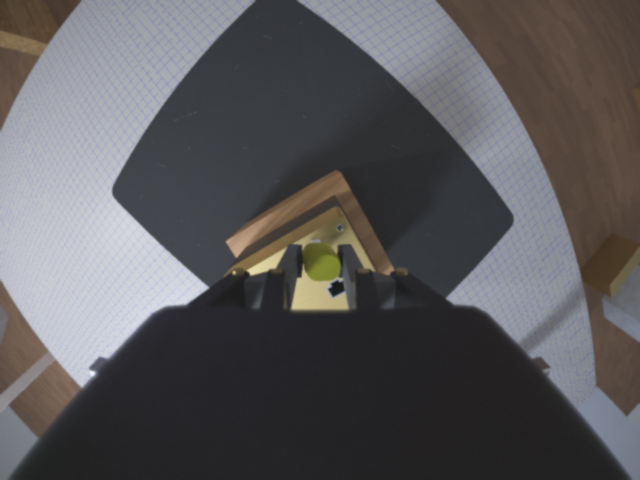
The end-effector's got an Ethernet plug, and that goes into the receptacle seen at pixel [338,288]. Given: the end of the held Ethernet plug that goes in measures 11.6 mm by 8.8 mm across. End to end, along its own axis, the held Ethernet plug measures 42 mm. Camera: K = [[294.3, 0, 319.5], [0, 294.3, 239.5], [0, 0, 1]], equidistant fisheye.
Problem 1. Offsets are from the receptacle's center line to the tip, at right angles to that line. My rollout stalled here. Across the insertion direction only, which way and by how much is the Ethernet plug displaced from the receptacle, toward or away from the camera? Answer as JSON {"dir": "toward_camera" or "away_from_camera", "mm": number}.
{"dir": "toward_camera", "mm": 28.6}
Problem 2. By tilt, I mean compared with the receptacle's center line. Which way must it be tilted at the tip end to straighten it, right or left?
right
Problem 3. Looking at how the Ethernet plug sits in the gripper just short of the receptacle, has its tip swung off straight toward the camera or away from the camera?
Its tip has swung 4° away from the camera.
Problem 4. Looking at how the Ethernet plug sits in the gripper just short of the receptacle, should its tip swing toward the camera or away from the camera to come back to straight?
Its tip should swing 4° toward the camera.
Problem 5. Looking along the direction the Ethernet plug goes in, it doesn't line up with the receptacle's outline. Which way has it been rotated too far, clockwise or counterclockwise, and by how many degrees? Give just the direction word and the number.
clockwise 30
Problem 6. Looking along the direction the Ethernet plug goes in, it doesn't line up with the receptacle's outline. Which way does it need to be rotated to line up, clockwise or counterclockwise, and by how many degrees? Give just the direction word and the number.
counterclockwise 30
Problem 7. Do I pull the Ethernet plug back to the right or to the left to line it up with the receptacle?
right
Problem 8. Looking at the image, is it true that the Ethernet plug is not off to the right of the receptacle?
Yes
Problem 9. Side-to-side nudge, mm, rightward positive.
12.6 mm
